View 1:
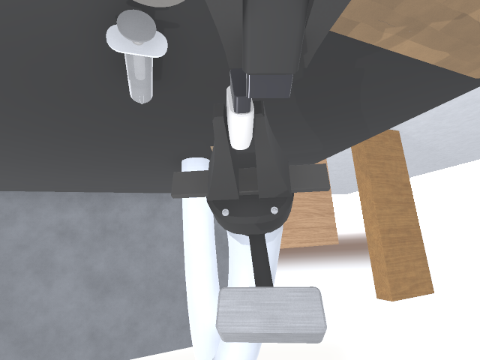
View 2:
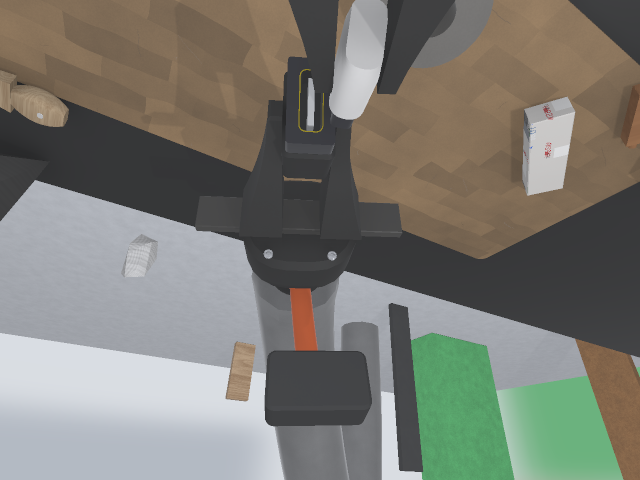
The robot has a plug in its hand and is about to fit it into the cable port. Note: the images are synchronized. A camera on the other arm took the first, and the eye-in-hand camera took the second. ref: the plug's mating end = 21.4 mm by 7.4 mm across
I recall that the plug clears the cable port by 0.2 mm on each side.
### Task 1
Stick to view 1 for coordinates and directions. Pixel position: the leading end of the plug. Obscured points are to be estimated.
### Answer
(240, 81)
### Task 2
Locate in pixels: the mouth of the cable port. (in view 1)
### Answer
(266, 77)
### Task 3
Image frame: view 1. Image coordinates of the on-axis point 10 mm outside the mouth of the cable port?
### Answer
(264, 98)
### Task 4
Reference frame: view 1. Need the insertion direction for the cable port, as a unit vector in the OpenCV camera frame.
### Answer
[-0.01, -0.64, -0.76]
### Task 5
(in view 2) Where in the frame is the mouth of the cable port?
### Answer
(311, 100)
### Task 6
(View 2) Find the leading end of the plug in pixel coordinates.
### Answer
(344, 99)
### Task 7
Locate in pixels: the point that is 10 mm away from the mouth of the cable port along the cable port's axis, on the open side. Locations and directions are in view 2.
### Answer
(313, 85)
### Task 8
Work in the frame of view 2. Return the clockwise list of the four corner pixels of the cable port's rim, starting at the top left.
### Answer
(300, 69), (323, 71), (322, 131), (299, 130)
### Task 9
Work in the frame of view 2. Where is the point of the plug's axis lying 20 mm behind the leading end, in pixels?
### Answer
(356, 62)
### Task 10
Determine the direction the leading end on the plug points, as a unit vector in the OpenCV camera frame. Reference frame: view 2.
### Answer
[-0.12, 0.15, 0.98]
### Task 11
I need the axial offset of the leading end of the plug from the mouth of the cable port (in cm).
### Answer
0.2 cm
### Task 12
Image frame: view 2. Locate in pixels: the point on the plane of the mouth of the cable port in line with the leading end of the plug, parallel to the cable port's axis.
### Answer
(343, 102)
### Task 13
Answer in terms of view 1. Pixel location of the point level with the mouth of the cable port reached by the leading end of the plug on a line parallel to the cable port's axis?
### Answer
(240, 77)
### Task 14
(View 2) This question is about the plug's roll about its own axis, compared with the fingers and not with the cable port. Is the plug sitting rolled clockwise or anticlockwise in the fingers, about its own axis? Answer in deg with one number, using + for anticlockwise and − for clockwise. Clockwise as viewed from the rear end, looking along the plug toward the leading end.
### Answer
-7
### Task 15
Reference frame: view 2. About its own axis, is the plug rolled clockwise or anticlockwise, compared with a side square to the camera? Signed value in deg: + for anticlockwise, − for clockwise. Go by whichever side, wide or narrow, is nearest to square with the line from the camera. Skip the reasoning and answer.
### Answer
10
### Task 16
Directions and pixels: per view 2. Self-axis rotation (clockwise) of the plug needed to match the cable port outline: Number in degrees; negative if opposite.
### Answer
-7
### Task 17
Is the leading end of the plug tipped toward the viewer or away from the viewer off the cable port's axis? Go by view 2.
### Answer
toward
